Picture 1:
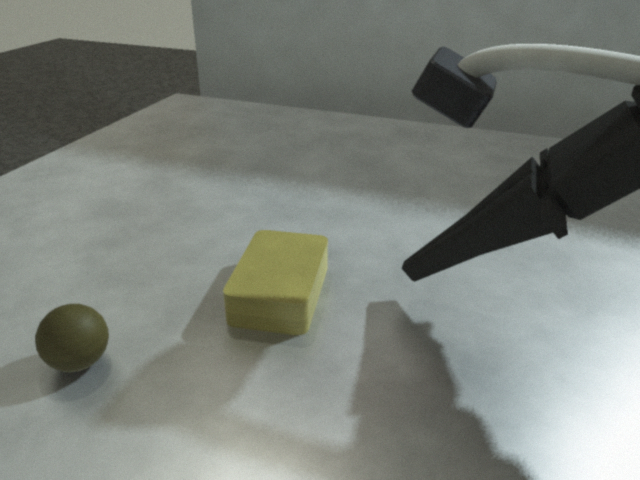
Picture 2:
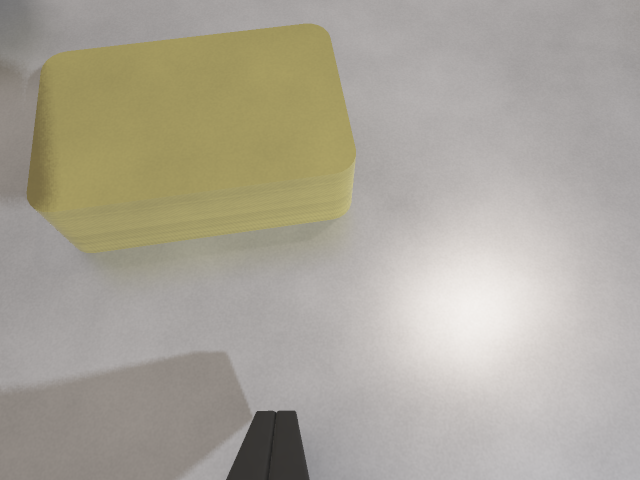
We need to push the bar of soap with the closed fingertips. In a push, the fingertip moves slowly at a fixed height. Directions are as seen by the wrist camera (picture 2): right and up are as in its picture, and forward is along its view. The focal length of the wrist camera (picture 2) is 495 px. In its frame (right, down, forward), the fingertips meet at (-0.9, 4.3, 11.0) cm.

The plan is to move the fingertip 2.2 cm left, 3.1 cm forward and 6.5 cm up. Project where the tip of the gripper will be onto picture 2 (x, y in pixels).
(208, 163)

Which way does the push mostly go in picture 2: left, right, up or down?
up

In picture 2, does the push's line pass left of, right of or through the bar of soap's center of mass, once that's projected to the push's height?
Through it

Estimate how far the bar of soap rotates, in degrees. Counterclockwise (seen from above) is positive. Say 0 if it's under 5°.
0
